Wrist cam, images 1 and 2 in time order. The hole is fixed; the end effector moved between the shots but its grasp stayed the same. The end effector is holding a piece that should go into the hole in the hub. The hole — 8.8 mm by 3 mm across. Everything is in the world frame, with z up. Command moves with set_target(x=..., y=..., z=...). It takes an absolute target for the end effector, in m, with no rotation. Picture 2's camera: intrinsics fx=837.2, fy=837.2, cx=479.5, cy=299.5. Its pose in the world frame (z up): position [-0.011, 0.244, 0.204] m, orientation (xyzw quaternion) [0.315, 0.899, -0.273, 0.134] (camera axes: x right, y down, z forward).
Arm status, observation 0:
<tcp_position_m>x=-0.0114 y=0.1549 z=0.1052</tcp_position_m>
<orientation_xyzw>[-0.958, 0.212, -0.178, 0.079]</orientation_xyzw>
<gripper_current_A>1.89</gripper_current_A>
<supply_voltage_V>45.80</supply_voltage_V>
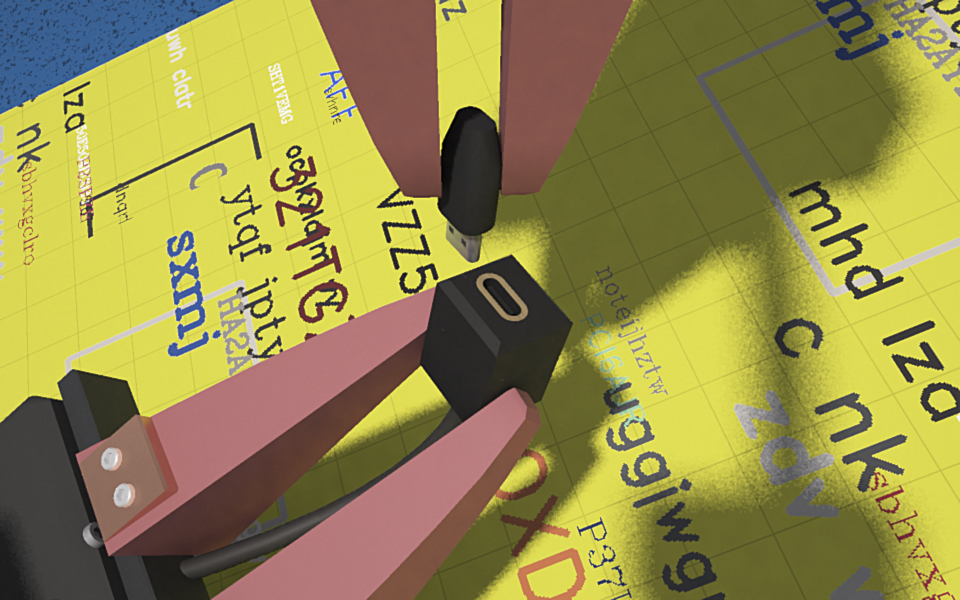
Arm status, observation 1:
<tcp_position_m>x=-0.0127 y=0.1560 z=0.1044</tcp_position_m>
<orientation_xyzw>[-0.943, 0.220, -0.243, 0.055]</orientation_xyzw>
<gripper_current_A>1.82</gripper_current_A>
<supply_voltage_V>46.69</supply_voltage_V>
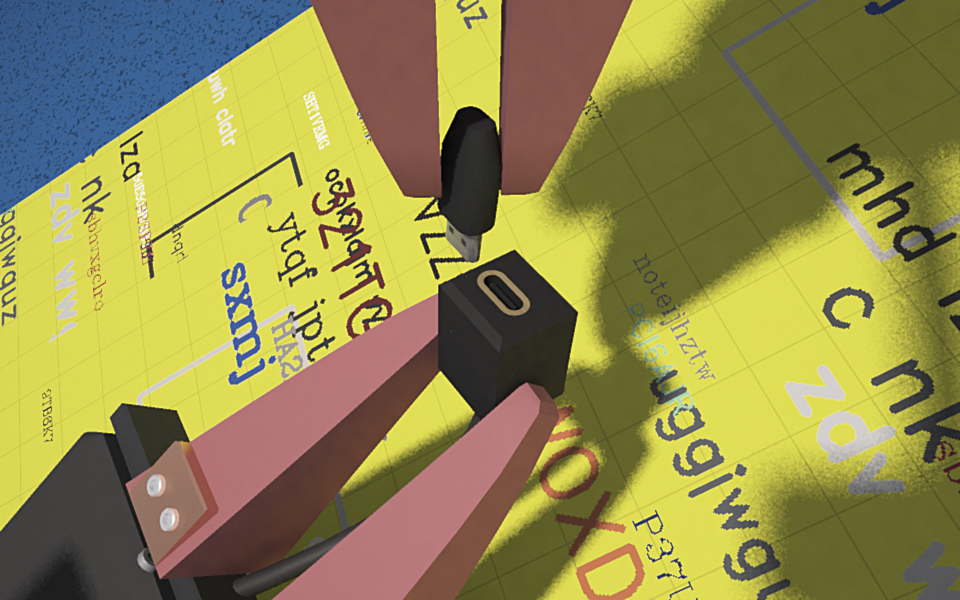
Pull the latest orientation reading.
[-0.943, 0.220, -0.243, 0.055]
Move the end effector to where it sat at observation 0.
set_target(x=-0.0114, y=0.1549, z=0.1052)
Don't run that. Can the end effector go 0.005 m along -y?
set_target(x=-0.0127, y=0.1510, z=0.1044)
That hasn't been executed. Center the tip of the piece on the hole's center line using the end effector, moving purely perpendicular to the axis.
set_target(x=-0.0138, y=0.1673, z=0.1037)
